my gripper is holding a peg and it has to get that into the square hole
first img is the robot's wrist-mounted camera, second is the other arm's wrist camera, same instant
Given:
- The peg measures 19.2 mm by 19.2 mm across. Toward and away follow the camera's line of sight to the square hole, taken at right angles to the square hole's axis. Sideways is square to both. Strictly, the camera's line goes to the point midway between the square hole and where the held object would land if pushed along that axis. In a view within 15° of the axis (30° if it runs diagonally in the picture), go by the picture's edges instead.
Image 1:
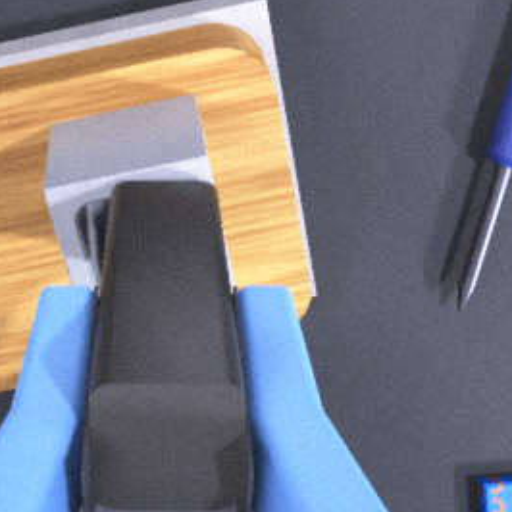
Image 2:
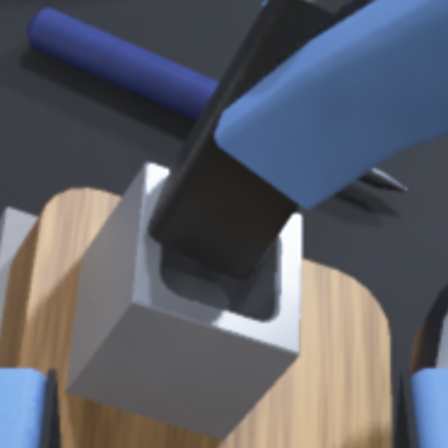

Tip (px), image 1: [164, 230]
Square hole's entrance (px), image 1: [142, 244]
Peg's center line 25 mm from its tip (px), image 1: [165, 300]
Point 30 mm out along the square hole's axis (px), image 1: [148, 342]
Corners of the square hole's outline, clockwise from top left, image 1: [74, 207], [186, 184], [208, 279], [101, 301]
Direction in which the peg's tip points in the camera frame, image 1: [0.00, -0.38, 0.92]
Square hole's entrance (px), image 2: [222, 256]
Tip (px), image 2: [211, 219]
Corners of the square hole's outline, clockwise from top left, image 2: [169, 189], [279, 227], [276, 324], [161, 286]
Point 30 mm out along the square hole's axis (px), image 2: [305, 149]
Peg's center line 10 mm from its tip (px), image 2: [233, 184]
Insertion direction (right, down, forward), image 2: [-0.43, 0.59, 0.68]
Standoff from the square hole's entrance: 2.5 mm
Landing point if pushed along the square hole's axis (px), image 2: [204, 227]
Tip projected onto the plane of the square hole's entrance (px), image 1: [163, 223]
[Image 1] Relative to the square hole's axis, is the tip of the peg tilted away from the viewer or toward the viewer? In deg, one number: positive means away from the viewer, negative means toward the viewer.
4
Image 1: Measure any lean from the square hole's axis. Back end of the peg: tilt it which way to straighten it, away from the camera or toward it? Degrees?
Away from the camera, 4°
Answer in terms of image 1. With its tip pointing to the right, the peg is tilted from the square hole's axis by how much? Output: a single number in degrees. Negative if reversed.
2
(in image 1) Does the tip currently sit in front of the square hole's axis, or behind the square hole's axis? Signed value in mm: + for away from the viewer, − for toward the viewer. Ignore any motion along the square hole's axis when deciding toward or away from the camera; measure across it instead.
-4.1
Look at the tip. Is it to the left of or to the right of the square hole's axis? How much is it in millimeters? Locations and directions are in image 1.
4.1 mm right
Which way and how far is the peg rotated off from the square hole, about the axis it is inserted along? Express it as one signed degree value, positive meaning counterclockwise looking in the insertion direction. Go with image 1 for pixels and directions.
-12°
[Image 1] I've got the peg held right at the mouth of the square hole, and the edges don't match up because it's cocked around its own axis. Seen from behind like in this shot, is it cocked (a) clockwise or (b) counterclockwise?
a
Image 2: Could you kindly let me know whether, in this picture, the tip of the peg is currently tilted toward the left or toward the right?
The tip is tilted toward the right.
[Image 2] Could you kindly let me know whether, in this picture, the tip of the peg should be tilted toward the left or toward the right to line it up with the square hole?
The tip should be tilted toward the left.
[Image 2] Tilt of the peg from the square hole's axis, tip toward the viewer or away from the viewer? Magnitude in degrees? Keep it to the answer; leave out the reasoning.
3° away
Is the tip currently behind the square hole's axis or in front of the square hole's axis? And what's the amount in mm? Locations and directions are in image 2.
2.7 mm behind
